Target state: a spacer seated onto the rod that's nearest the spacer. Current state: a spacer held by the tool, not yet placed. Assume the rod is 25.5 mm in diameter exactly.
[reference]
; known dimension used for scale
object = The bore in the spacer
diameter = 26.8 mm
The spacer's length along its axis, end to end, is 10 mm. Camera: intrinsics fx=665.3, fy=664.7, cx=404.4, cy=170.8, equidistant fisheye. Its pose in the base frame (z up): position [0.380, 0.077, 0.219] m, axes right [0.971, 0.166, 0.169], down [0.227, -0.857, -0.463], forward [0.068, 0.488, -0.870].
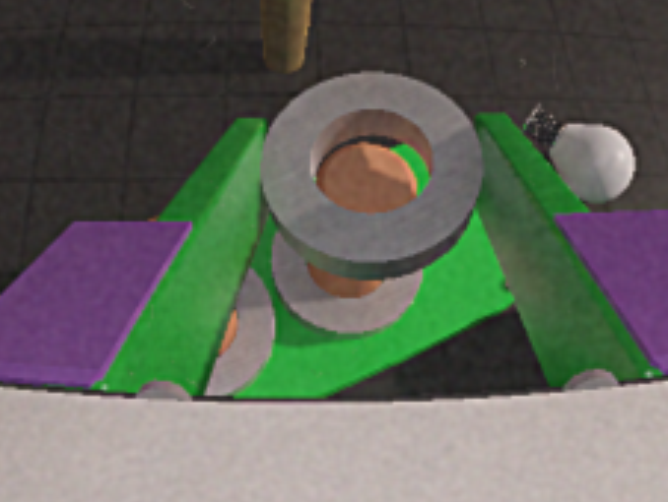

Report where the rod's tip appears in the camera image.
[367, 184]
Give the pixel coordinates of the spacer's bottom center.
[372, 183]
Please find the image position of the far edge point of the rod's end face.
[377, 148]
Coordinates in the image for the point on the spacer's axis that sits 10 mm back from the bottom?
[371, 159]
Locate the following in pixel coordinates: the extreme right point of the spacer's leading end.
[475, 203]
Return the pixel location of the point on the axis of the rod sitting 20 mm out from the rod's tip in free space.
[378, 143]
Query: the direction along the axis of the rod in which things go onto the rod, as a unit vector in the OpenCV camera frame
[-0.17, 0.46, 0.87]
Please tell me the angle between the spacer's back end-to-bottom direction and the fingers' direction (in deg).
49°
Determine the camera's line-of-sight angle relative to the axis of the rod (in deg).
27°
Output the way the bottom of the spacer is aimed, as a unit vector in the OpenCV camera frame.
[-0.03, 0.52, 0.85]
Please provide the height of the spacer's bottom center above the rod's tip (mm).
9.4 mm
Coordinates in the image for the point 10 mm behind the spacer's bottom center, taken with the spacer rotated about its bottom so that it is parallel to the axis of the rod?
[377, 162]
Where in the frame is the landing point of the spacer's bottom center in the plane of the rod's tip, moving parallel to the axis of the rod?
[367, 200]
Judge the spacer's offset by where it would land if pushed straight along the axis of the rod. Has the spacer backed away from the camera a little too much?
No
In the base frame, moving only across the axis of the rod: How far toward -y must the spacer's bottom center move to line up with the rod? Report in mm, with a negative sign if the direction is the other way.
-4.2
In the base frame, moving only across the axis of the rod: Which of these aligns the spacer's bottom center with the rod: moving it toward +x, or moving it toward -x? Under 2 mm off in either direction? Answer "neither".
neither
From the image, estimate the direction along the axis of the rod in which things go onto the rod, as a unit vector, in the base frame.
[0.00, 0.00, -1.00]
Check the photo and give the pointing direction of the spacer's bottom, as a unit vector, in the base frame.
[0.14, -0.04, -0.99]
